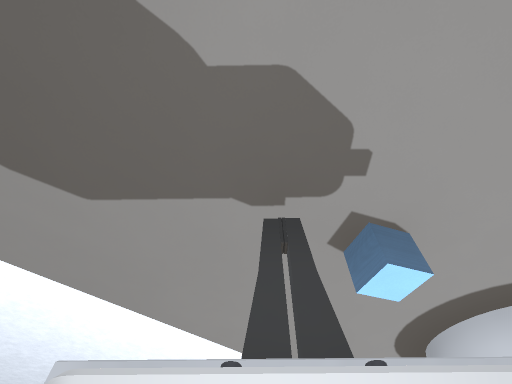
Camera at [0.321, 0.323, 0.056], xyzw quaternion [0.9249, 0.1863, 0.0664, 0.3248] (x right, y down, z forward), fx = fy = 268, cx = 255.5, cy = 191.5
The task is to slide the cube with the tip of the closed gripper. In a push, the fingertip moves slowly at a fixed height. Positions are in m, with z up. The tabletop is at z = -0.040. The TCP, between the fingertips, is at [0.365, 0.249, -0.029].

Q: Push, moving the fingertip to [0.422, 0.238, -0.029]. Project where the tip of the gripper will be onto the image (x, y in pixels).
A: [369, 265]

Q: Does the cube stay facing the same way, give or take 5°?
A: No.

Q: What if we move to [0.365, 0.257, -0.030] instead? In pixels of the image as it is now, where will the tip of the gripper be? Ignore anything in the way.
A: [289, 208]
